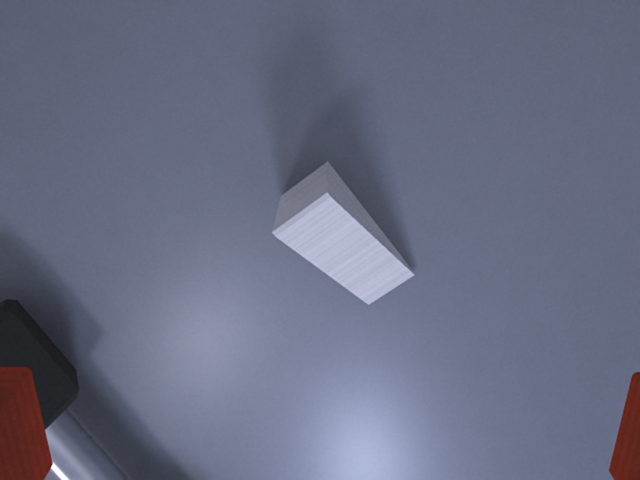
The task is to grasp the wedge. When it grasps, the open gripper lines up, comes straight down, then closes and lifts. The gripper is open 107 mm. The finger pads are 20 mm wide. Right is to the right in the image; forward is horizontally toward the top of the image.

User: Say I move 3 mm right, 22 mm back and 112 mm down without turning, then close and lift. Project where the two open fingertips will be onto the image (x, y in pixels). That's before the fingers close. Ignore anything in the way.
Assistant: (196, 268) and (478, 269)

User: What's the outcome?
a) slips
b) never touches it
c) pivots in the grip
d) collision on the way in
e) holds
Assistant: a

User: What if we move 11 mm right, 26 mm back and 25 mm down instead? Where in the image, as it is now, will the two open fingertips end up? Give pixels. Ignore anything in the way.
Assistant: (154, 436) and (595, 441)

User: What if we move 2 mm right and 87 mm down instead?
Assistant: (171, 240) and (501, 241)
